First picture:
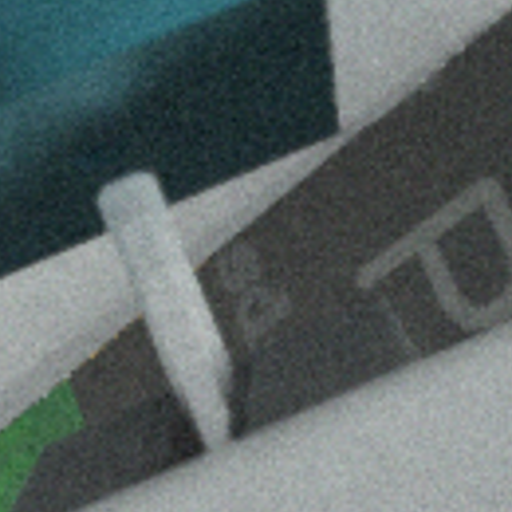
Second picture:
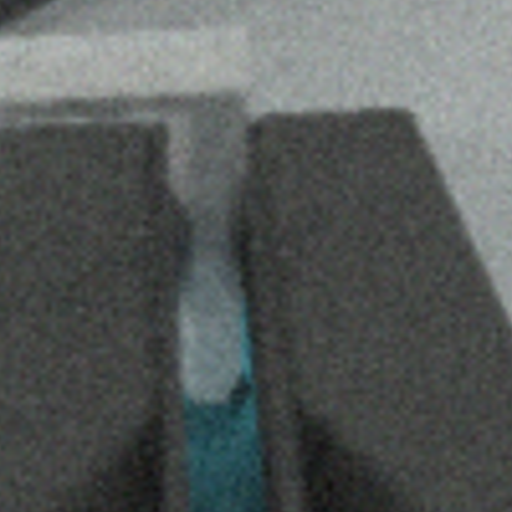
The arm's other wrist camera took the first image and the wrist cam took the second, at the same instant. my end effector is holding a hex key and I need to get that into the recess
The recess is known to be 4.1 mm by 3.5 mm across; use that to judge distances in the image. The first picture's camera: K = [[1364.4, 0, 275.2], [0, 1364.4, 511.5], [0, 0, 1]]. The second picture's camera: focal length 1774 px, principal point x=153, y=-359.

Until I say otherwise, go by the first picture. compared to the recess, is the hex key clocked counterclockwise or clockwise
counterclockwise
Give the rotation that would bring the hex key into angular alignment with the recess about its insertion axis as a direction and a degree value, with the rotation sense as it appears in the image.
clockwise 8.4 deg
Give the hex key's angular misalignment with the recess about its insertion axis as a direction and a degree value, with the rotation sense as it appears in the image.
anticlockwise 8.4 deg
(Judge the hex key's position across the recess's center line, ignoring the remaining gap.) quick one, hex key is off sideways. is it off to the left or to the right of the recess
to the right
